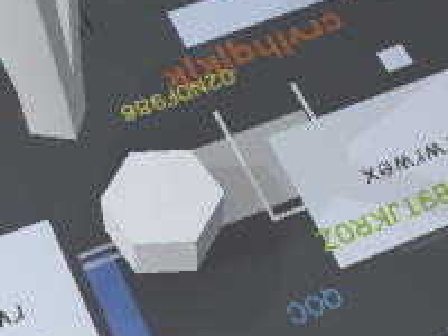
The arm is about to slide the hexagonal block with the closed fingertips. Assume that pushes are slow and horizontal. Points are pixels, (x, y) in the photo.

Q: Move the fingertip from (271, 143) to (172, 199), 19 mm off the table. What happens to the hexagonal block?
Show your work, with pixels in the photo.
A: In the photo, it goes mostly left.
The center of mass is at (163, 211). Projected to the push's height, it's at (163, 204).
The push's line passes through the center of mass.
Pushing left, through the center of mass, slides it with almost no turn.
Answer: It slides along with almost no turn.
